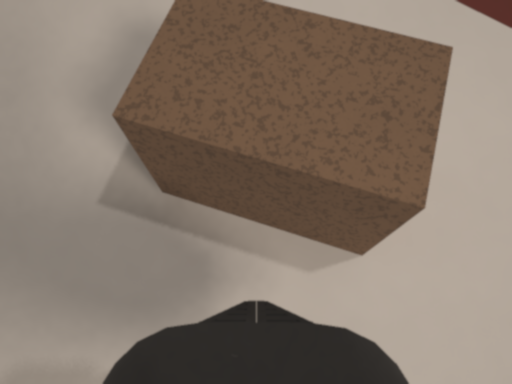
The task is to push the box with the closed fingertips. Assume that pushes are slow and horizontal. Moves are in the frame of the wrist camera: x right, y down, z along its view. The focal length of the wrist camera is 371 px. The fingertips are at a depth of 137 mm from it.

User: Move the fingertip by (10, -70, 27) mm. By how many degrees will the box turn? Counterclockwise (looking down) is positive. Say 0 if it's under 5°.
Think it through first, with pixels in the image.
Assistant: The push goes from (256, 319) to (278, 139).
In the image, it goes mostly up.
The center of mass is at (282, 132).
The push's line passes through the center of mass.
Pushing up, through the center of mass, slides it with almost no turn.
Answer: 0
